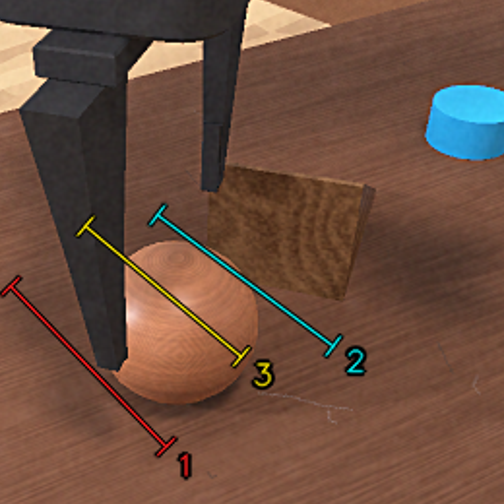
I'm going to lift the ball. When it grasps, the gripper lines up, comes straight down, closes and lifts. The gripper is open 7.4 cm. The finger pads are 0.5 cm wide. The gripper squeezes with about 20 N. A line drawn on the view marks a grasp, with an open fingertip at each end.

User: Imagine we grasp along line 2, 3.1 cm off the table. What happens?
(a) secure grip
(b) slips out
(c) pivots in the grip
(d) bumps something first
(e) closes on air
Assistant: b
